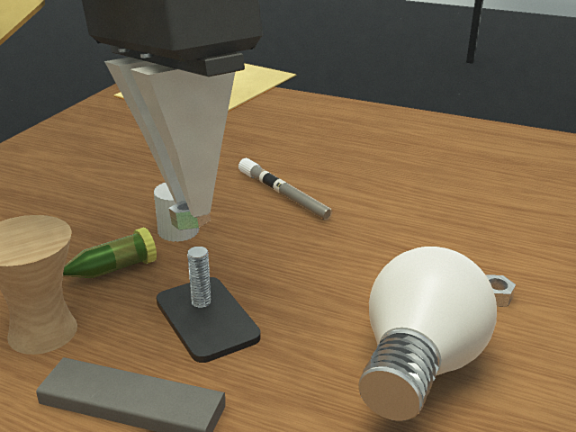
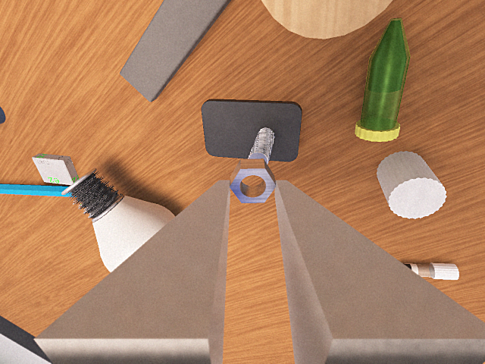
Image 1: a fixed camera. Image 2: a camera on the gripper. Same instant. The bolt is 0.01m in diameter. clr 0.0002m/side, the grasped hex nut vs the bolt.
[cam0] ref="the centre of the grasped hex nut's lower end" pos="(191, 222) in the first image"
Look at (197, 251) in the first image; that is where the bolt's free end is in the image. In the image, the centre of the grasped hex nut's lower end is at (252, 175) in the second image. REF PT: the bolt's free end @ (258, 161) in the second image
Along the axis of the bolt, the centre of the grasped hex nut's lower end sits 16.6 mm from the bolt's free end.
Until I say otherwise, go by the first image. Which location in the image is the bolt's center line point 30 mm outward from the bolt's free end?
(193, 196)
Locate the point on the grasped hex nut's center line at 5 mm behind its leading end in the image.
(189, 212)
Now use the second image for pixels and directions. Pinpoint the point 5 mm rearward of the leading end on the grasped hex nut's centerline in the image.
(252, 181)
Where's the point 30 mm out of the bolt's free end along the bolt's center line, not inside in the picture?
(246, 198)
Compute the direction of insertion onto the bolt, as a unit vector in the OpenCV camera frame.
[0.20, -0.54, 0.82]
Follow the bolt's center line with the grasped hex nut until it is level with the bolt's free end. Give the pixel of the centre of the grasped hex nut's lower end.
(258, 157)
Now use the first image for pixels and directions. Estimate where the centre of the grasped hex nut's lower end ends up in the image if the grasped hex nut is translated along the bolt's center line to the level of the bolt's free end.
(193, 252)
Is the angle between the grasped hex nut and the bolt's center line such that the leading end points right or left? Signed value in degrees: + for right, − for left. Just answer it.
5
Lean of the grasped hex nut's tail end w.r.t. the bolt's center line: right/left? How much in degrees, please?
Left, 5 degrees
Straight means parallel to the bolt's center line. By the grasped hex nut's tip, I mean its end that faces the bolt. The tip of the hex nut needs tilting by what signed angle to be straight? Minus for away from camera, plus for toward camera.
-10°
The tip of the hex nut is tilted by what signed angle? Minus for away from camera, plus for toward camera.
+10°
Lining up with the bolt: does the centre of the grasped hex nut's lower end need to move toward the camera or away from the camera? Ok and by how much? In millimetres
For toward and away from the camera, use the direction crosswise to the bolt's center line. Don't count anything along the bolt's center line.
Away, 1 mm
